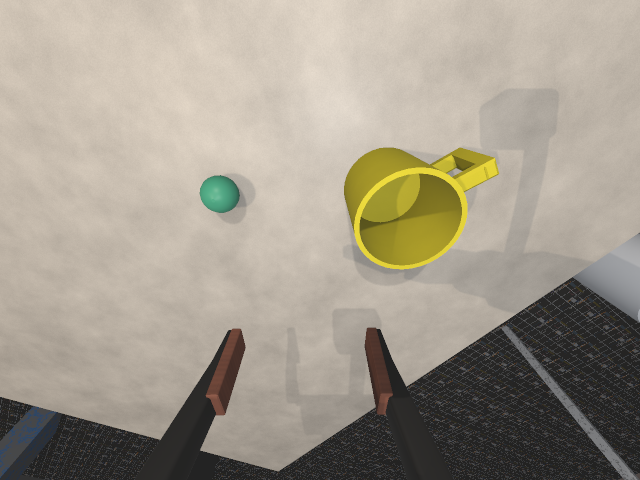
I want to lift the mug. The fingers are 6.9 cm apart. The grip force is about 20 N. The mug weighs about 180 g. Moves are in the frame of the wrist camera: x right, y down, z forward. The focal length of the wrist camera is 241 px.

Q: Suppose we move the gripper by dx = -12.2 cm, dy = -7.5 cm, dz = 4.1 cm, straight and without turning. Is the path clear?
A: Yes
